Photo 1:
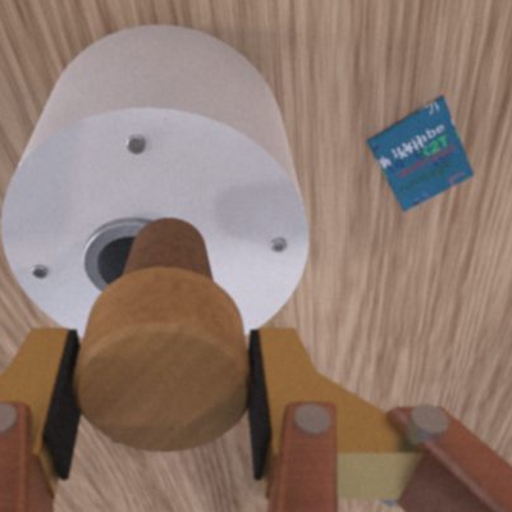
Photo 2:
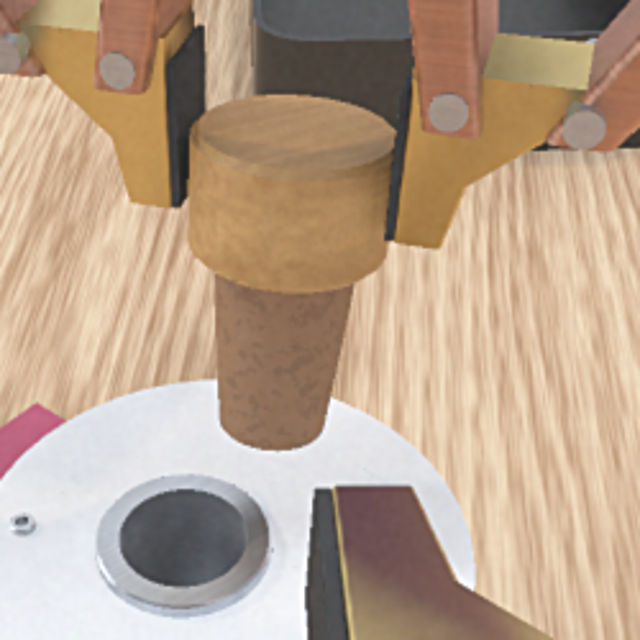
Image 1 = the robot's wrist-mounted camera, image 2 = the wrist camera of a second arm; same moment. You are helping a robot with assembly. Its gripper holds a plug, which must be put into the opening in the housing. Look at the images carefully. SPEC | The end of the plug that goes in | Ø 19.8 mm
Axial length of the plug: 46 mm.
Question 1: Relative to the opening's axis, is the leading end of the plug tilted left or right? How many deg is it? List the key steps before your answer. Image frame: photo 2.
Leading end at (271, 419)
30 mm back along its center line: (287, 242)
If it were straight, that would be at (274, 259)
The difference has a component of 14.1 px right
At about 7.3 px/mm, that's 14.1 / 7.3 = 1.9 mm
Its rear end leans asin(1.9 / 30) = 4° that way, so its leading end points left
=> left, 4°
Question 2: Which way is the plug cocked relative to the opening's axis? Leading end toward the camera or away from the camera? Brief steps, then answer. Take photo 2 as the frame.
Leading end at (271, 419)
30 mm back along its center line: (287, 242)
If it were straight, that would be at (274, 259)
The difference has a component of 18.9 px away from the camera
At about 4.31 px/mm, that's 18.9 / 4.31 = 4.4 mm
Its rear end leans asin(4.4 / 30) = 8° that way, so its leading end points toward the camera
=> toward
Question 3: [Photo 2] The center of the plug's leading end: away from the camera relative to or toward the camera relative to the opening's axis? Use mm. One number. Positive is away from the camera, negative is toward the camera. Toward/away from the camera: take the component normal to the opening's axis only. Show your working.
Photo 2: leading end at (271, 419), opening at (183, 536)
Photo 1: leading end at (169, 251), opening at (136, 267)
Let g be the gap along the axis, d the offset away from photo 2's camera, and s the offset to the right in photo 2
s ≈ 14.2 mm
In photo 2 it looks 17.1 mm out along the axis: 0.65 g + 0.76 d - 0.05 s = 17.1
In photo 1 it looks -4.6 mm out along the axis: 0.65 g - 0.67 d - 0.36 s = -4.6
Solving: g = 13.3 mm, d = 12.1 mm
=> 12.1
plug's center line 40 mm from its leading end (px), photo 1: (164, 372)
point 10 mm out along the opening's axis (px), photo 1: (132, 293)
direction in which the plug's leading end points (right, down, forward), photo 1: [-0.02, -0.61, 0.79]
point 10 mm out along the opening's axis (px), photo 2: (180, 492)
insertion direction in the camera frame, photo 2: [0.03, 0.68, 0.73]
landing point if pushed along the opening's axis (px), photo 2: (270, 478)
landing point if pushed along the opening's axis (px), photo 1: (171, 216)
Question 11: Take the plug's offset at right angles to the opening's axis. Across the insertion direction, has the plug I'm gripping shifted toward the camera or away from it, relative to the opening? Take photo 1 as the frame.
It has shifted toward the camera.
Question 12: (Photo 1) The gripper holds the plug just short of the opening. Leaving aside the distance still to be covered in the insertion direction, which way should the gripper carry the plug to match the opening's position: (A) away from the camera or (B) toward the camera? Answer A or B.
A
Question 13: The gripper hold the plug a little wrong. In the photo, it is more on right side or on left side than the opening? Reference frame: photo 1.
Right side
